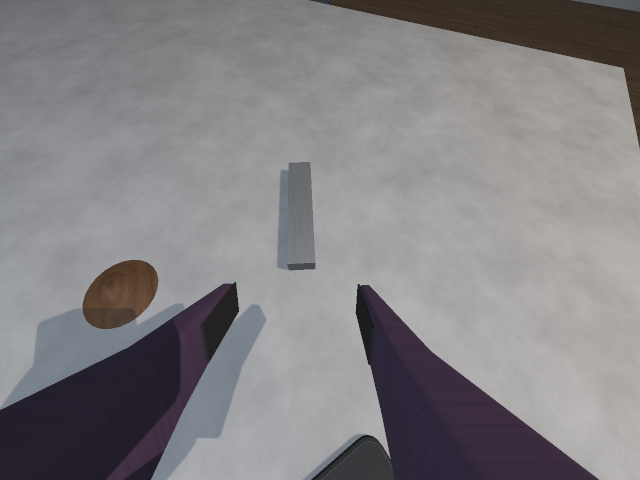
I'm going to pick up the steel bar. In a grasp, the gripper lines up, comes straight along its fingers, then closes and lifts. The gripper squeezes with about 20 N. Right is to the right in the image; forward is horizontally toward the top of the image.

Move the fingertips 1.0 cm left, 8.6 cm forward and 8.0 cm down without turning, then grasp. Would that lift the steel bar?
Yes

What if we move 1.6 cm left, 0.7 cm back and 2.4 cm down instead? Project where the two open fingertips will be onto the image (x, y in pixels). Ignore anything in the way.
[220, 320] and [321, 322]

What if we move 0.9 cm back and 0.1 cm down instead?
[235, 318] and [357, 320]
